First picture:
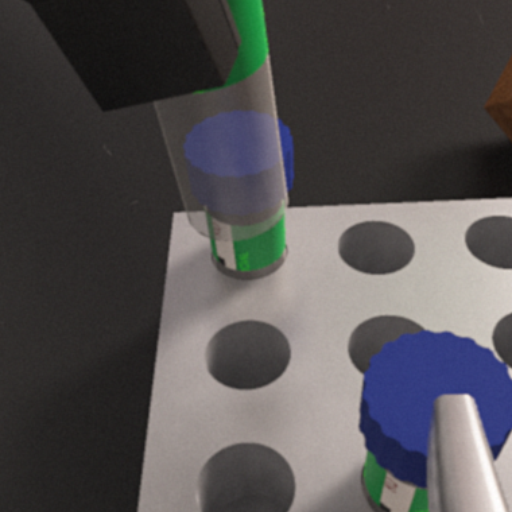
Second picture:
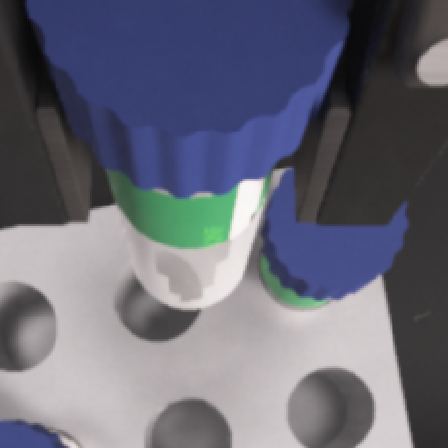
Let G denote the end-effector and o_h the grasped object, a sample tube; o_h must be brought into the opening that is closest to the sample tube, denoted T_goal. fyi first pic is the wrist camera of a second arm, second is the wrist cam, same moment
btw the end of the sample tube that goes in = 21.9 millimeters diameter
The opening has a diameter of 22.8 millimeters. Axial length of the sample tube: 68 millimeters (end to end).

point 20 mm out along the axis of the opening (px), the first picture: [241, 303]
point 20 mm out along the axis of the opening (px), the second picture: [152, 279]
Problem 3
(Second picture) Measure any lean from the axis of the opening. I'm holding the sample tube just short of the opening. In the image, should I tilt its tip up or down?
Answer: Up
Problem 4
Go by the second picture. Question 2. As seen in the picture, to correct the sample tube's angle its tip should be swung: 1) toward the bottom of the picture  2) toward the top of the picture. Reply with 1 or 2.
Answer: 2
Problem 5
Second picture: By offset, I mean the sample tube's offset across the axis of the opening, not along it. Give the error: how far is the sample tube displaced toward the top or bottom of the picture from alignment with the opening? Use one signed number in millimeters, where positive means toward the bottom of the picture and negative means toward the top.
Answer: -0.6 mm
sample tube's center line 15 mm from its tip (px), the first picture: [225, 150]
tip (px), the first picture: [238, 209]
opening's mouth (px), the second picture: [157, 296]
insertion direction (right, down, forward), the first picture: [0.05, 0.59, 0.81]
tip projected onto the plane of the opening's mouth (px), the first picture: [251, 329]
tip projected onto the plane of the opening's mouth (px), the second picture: [189, 293]
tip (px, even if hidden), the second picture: [189, 252]
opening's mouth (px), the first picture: [247, 353]
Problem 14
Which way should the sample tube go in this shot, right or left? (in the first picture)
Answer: It should go left.
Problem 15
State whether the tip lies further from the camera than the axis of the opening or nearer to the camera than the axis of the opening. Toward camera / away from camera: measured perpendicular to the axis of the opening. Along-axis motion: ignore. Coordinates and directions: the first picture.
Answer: further
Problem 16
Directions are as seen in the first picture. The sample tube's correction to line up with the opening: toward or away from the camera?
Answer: Toward
